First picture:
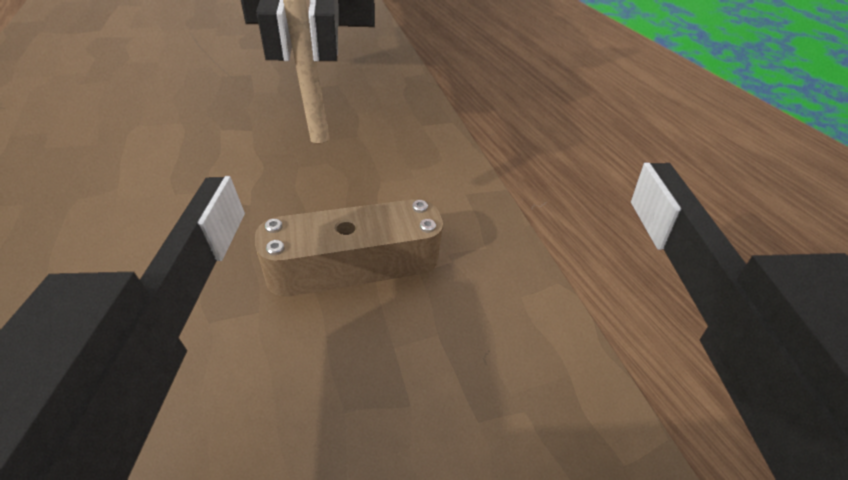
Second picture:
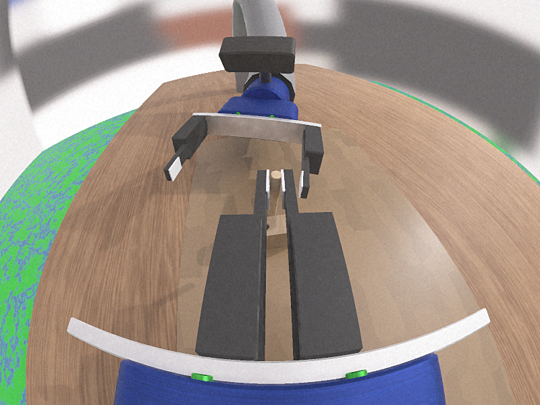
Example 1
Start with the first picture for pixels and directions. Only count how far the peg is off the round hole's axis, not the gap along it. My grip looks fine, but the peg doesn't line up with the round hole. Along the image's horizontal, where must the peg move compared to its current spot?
To the right of it.
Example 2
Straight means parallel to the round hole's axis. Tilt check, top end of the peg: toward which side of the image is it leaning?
Left
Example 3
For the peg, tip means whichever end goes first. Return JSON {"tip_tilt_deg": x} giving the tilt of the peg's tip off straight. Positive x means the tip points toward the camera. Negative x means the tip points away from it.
{"tip_tilt_deg": 14}
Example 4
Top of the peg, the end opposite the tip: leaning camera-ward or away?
Away
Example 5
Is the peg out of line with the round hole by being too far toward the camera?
No
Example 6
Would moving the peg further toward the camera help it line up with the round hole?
Yes
